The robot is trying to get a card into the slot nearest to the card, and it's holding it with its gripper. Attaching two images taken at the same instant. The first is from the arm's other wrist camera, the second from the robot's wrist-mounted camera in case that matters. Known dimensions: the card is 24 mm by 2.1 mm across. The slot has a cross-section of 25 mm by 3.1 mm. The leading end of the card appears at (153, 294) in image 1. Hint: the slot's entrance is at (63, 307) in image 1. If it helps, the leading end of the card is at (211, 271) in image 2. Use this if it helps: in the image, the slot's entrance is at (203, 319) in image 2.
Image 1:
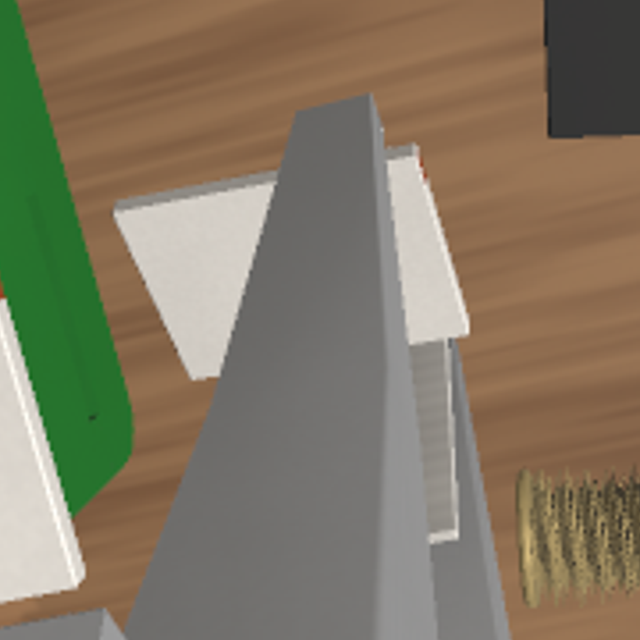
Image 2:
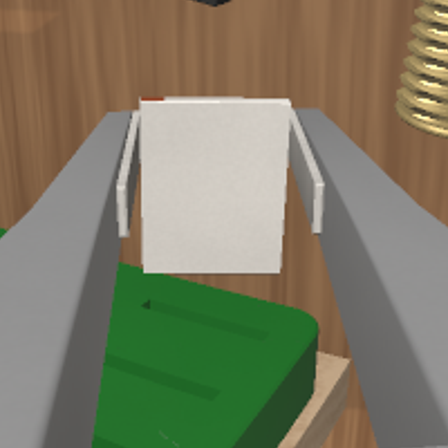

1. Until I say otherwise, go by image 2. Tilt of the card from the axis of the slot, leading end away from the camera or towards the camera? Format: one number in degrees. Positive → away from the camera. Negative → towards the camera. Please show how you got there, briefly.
If it were straight, the card would be seen about 61° from end-on
It's seen about 58° from end-on
Its rear end leans 61 - 58 = 3° towards the camera, so its leading end points away from the camera
=> 3

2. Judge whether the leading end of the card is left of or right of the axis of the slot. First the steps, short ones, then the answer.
Leading end at (211, 271), slot at (203, 319)
Gap along the axis ≈ 9.7 mm
Pushed straight in, it lands at (211, 317)
Its miss has a component of 8.1 px right
Scale that way ≈ 5.53 px/mm
Offset = 8.1 / 5.53 = 1.5 mm
=> Right

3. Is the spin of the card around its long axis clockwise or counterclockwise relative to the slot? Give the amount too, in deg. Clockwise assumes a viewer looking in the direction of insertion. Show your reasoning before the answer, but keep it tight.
Across its leading end, its midline runs from (143, 270) to (279, 271)
Matched to the slot, that would run from (153, 254) to (273, 289)
So it's rolled about 29° counterclockwise
=> Counterclockwise, 29°

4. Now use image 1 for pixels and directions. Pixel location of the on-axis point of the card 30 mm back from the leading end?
(425, 246)

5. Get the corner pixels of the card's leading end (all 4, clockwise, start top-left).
(114, 200), (192, 367), (189, 380), (110, 213)

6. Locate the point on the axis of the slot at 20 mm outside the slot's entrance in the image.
(239, 267)

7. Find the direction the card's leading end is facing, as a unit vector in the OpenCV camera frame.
[-0.97, 0.17, 0.20]

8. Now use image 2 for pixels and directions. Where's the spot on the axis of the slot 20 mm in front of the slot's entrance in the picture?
(202, 220)

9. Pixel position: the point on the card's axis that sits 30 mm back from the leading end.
(215, 111)

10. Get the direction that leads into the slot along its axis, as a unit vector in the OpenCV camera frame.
[0.01, 0.94, 0.33]

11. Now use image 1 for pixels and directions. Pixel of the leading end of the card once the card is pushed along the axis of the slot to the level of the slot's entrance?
(70, 313)

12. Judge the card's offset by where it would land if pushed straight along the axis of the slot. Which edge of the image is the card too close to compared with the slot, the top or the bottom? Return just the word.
bottom

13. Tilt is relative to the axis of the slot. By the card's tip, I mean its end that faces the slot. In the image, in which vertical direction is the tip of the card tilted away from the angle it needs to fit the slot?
Up

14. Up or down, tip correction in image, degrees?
Down 3°
